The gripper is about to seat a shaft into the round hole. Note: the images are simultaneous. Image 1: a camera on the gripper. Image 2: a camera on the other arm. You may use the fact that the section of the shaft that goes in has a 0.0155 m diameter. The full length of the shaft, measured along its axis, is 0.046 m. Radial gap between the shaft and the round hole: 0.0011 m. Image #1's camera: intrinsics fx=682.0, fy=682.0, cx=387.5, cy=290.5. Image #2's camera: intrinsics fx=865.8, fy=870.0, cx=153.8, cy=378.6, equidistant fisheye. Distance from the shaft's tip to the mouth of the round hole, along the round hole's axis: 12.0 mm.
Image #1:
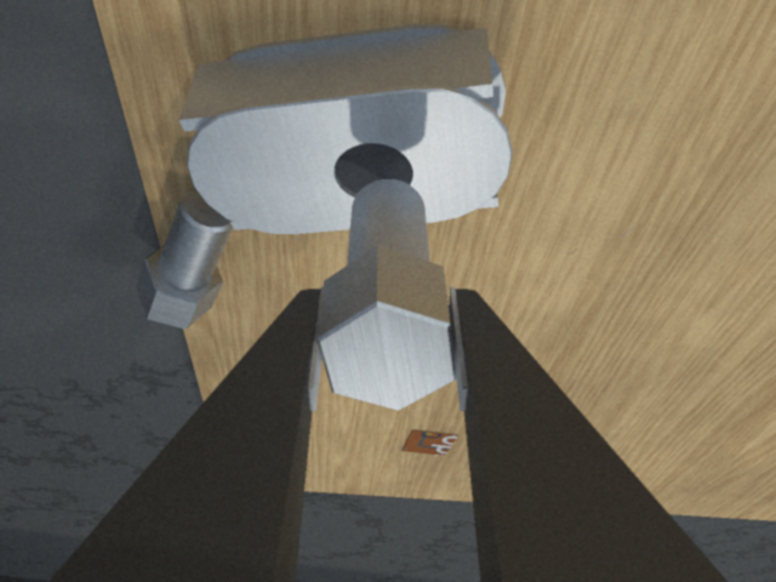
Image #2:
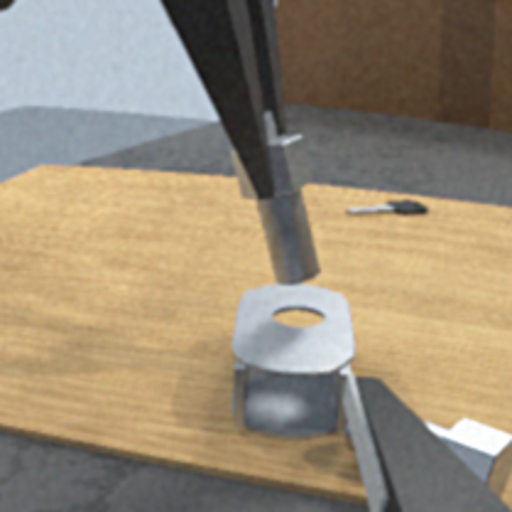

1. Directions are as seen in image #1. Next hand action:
Tilt the shaft's rear end 15.4° to the far side, pivoting on its tip. Shift the shaft 4 mm left and 1 mm to the far side. Then push it straight in.
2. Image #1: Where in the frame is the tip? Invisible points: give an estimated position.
(388, 209)
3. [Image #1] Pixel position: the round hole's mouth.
(373, 174)
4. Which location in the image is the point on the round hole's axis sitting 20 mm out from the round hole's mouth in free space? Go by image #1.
(369, 241)
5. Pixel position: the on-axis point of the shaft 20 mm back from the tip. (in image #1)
(388, 264)
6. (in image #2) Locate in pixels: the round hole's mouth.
(298, 316)
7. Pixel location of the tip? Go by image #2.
(298, 278)
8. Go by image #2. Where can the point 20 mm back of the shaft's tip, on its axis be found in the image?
(284, 220)
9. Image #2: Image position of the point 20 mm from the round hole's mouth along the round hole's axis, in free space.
(301, 259)
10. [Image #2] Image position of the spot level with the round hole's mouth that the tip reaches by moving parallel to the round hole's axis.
(297, 311)
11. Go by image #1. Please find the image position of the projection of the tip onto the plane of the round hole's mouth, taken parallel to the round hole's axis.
(390, 170)
